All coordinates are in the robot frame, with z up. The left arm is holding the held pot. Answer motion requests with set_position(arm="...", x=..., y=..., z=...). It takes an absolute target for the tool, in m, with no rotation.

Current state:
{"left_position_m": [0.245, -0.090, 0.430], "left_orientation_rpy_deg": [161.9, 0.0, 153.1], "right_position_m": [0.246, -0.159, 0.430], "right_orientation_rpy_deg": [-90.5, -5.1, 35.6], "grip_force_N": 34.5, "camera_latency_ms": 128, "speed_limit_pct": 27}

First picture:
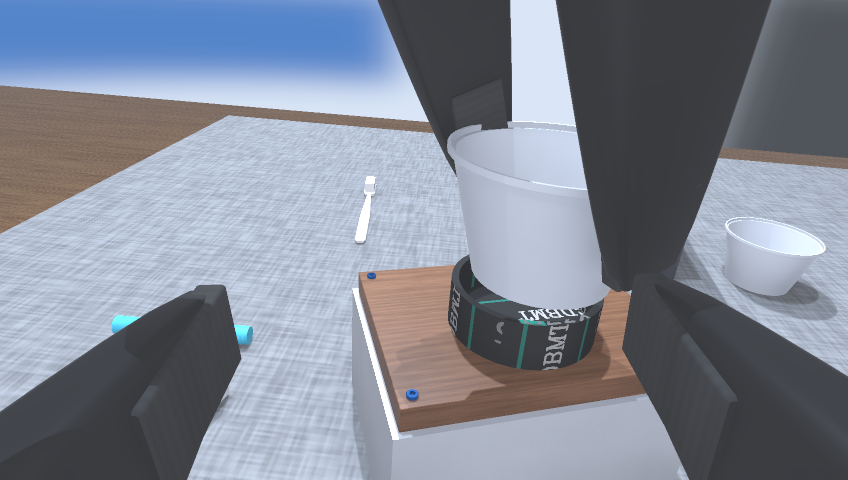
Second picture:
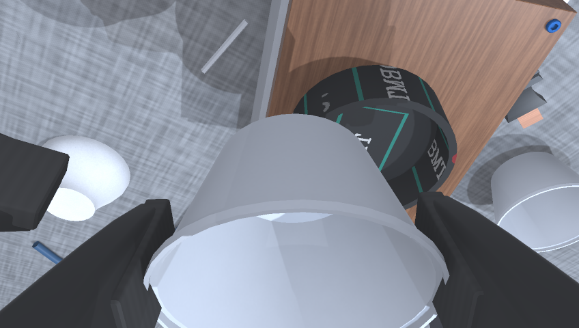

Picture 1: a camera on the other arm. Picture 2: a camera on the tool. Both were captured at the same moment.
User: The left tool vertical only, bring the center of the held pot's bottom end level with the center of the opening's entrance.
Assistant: set_position(arm="left", x=0.245, y=-0.090, z=0.404)

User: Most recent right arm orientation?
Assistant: [-90.5, -5.1, 35.6]
